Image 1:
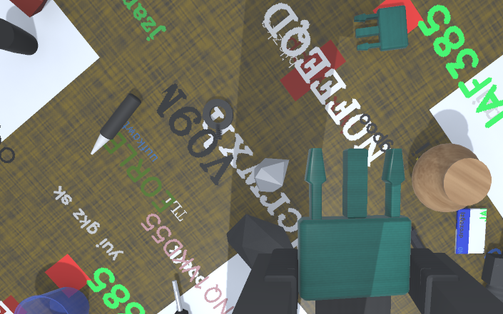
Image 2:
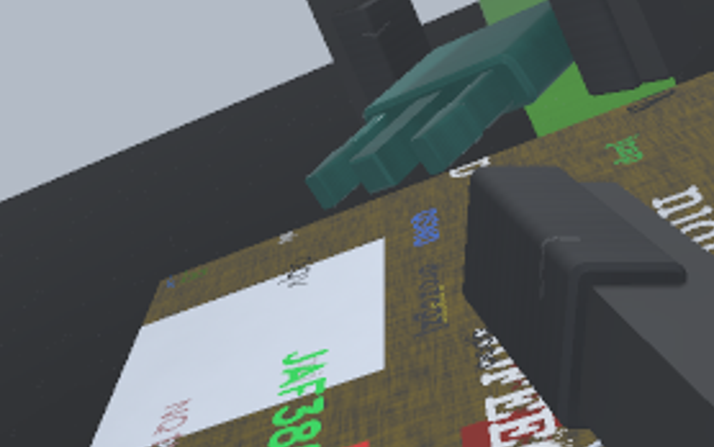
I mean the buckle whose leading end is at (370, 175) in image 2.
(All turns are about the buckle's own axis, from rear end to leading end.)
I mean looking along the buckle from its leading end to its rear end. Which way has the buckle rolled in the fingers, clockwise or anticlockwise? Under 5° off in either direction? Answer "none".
anticlockwise
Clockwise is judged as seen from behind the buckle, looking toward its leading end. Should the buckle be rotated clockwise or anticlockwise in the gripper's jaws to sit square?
anticlockwise
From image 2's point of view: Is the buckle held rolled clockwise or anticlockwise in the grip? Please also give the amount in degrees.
anticlockwise, 9°
